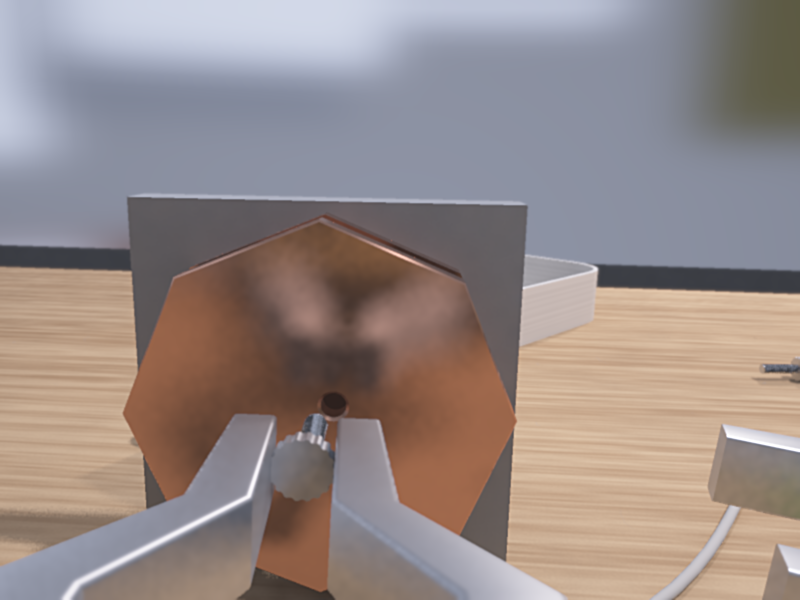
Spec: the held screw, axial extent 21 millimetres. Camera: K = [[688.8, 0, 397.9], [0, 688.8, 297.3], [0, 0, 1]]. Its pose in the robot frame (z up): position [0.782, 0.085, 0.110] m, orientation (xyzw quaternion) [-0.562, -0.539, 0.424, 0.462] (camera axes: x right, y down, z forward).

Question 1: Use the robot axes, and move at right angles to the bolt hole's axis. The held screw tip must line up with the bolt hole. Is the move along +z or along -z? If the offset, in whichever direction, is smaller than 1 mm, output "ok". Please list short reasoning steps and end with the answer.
Move right ≈ 2.6 mm, along [0.06, 0.97, -0.25]
Move farther from the camera ≈ 1.2 mm, along [-0.02, -0.25, -0.97]
z: 2.6 × -0.25 + 1.2 × -0.97 = -1.8 mm
Final answer: -z

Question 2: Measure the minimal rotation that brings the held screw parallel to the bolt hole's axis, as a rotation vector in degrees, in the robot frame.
[0, 0, 0]

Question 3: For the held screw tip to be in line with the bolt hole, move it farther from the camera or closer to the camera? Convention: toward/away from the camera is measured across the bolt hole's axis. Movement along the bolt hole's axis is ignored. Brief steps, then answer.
Leading end at (315, 424), bolt hole at (333, 406)
Gap along the axis ≈ 15.0 mm
Pushed straight in, it lands at (323, 398)
Its miss has a component of 5.0 px closer to the camera
Scale that way ≈ 4.11 px/mm
Offset = 5.0 / 4.11 = 1.2 mm
Final answer: farther

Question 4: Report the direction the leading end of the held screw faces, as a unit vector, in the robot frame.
[-1.00, 0.06, 0.00]

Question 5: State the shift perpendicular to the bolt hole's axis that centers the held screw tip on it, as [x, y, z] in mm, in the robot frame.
[0.1, 2.2, -1.8]

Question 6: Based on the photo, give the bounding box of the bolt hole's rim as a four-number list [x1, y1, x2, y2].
[320, 394, 346, 418]

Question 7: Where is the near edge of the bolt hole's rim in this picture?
(336, 394)

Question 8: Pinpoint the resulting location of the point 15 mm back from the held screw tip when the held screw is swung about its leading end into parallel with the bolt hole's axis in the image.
(306, 456)

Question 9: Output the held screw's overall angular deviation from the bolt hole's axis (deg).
0
